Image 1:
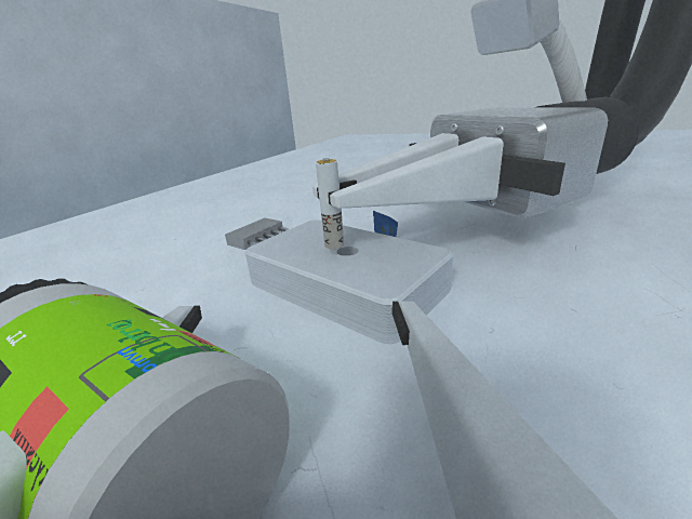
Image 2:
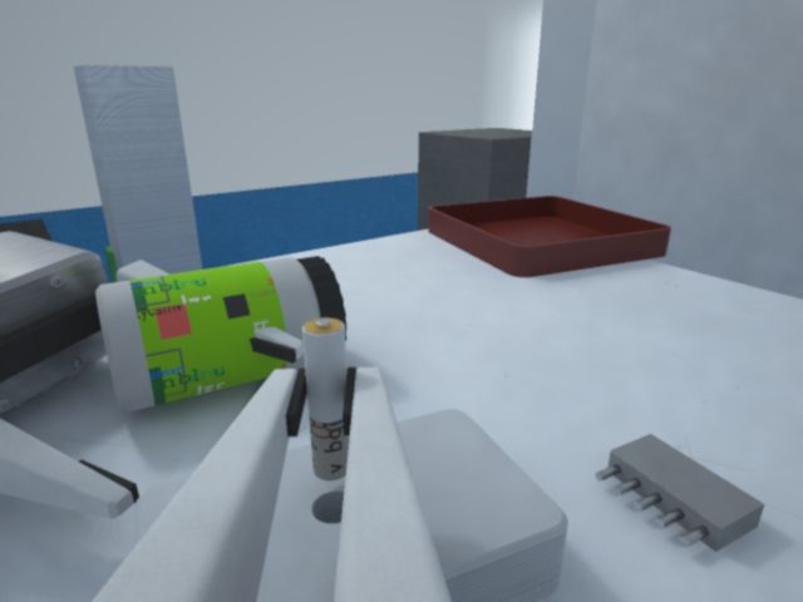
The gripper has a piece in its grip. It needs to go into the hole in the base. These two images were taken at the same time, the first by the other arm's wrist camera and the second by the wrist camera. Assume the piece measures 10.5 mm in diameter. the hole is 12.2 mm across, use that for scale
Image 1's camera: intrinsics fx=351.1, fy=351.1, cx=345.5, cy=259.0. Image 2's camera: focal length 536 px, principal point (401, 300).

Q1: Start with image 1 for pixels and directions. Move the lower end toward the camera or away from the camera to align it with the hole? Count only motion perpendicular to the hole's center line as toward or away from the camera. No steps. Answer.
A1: away

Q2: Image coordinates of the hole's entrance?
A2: (347, 251)

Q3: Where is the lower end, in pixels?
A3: (334, 245)

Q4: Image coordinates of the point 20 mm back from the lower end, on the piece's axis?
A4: (331, 209)

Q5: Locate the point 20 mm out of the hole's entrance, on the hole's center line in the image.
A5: (344, 216)

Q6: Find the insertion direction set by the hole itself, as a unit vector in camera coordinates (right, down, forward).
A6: [0.07, 0.90, 0.44]

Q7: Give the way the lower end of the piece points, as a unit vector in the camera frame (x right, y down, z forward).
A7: [0.07, 0.90, 0.44]

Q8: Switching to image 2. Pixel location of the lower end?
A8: (332, 469)

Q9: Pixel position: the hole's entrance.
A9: (334, 506)

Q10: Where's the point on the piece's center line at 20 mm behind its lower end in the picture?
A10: (328, 407)

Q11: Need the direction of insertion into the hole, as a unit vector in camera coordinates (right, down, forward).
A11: [0.00, 0.93, 0.37]

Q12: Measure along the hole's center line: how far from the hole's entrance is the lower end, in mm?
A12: 5.9 mm

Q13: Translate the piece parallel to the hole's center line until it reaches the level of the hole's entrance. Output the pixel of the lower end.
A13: (333, 486)

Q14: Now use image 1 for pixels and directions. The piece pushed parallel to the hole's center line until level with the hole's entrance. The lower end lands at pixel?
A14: (335, 255)
